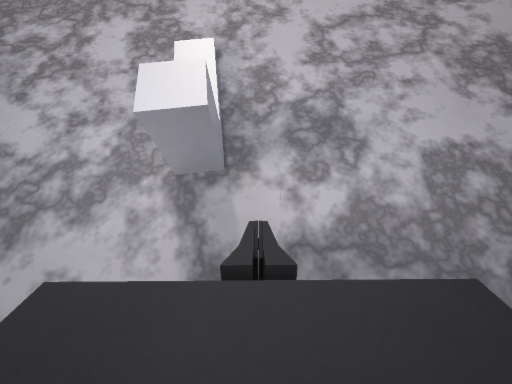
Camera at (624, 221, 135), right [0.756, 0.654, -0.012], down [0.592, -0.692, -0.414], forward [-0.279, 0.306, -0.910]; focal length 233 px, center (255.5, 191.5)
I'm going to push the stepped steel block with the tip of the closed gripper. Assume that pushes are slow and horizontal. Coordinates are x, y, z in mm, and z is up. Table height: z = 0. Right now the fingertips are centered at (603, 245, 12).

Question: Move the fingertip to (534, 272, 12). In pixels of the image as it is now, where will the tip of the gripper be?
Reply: (205, 133)

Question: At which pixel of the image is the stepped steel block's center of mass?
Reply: (191, 107)

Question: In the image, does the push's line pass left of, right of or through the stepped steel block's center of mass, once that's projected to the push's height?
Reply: Through it

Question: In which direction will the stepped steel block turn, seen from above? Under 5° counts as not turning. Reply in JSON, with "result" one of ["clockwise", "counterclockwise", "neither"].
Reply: {"result": "neither"}
